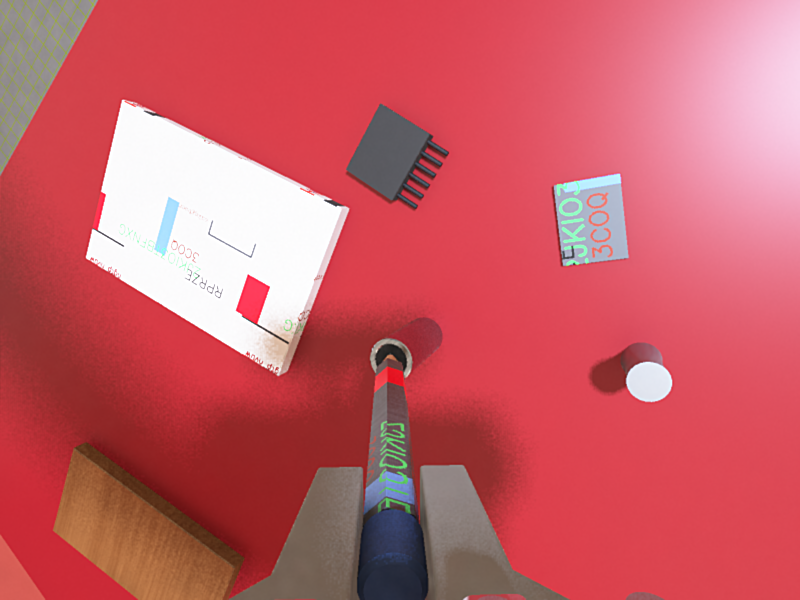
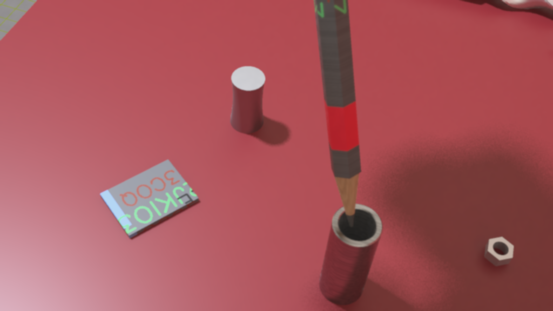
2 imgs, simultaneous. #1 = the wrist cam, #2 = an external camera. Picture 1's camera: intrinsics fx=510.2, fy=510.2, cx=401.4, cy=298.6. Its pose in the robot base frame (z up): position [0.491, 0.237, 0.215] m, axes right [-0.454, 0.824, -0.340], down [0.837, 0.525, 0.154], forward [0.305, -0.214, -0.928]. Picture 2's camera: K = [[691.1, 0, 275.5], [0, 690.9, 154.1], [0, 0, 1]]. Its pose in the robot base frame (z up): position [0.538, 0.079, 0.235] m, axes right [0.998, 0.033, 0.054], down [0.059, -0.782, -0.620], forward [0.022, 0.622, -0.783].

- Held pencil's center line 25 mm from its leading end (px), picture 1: [390, 374]
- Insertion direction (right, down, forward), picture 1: [0.34, -0.15, 0.93]
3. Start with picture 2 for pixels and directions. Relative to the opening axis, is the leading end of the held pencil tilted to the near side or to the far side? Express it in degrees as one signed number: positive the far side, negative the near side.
-15
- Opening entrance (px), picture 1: [390, 360]
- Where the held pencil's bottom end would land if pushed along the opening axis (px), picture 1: [390, 354]
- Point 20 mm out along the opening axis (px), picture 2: [367, 189]
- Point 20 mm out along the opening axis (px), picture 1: [369, 376]
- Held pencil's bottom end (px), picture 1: [390, 354]
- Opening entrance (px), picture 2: [357, 224]
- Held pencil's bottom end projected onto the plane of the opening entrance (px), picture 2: [351, 226]
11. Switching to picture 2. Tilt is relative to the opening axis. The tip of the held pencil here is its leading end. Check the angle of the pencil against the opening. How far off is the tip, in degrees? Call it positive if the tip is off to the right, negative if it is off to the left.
+15°
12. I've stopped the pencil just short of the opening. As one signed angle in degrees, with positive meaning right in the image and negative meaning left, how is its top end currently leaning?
-15°
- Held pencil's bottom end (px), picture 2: [351, 226]
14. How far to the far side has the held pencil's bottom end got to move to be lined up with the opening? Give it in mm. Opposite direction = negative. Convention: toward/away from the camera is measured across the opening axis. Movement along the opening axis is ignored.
1.6
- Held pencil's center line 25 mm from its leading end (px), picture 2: [345, 163]
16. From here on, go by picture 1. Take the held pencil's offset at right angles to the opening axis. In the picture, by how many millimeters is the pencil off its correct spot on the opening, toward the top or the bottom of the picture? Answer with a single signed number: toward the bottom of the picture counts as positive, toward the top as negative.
-2.4 mm
